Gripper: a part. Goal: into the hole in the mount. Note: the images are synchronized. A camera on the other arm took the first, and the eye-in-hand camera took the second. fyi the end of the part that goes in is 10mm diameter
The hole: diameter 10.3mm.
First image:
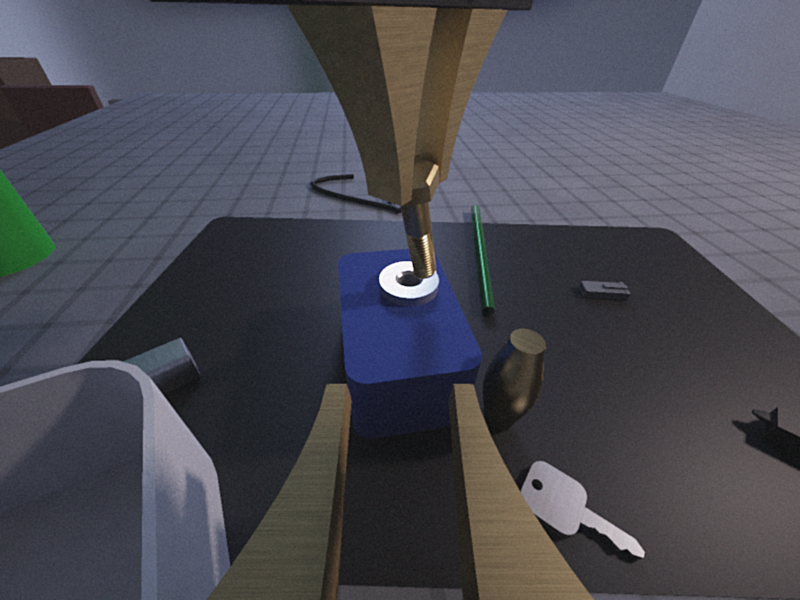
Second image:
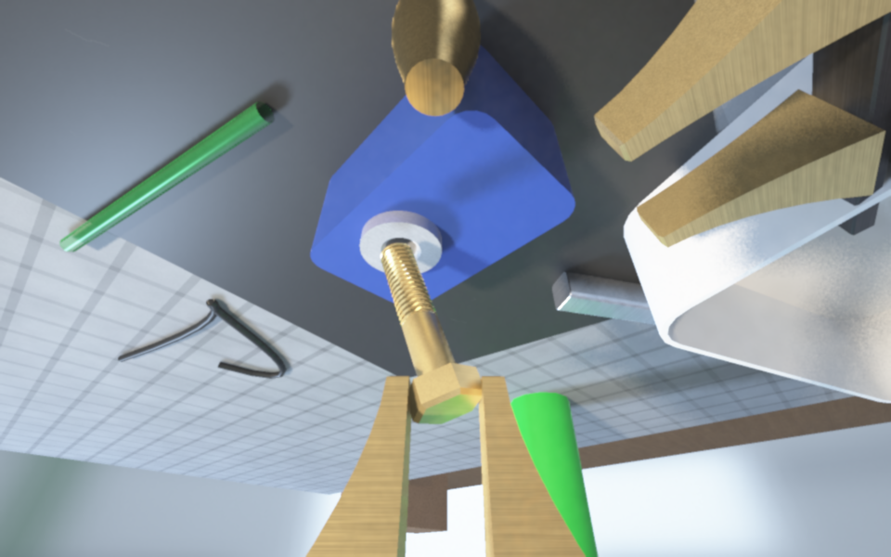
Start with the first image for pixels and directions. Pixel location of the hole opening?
(409,278)

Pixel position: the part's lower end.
(424,270)

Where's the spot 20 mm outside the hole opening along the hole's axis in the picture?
(410,239)

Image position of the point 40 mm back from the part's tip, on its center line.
(413,195)

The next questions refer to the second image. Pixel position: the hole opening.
(400,251)

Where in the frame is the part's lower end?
(396,253)

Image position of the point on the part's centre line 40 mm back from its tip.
(437,372)

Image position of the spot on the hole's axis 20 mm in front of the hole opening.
(396,302)

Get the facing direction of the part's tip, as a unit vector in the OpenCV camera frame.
[-0.32, -0.74, 0.59]

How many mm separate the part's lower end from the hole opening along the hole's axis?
7.5 mm

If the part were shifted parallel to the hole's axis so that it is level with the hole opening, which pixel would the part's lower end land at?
(397,235)

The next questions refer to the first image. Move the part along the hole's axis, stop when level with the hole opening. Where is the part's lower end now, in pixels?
(423,284)

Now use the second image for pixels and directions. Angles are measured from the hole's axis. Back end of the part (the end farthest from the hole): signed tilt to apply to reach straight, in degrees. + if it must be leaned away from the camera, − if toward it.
4°

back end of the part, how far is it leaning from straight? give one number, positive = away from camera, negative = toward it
-4°

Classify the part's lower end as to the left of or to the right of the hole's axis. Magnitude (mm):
Left, 1.5 mm

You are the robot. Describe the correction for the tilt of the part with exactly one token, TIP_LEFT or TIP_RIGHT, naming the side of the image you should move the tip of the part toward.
TIP_RIGHT

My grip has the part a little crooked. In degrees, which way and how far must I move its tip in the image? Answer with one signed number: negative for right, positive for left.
-18°

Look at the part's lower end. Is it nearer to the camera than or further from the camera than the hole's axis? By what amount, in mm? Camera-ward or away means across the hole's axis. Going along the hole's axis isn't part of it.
Nearer, 7.4 mm

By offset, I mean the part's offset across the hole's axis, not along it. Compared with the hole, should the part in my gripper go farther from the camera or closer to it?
It should go farther from the camera.
